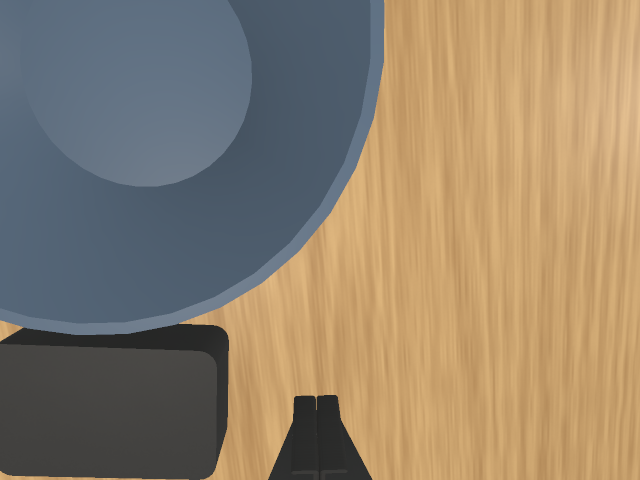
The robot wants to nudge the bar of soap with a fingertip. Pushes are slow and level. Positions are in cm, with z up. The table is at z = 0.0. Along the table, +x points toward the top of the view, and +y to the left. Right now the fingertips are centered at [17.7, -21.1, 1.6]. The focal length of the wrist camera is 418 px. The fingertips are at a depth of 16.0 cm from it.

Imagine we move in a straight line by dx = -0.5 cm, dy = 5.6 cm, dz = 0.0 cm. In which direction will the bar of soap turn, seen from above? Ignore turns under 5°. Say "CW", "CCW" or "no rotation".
CW

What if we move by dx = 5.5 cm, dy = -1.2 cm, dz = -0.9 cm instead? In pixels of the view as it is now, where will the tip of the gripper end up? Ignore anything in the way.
[345, 263]

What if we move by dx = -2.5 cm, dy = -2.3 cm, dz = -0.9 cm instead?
[370, 449]
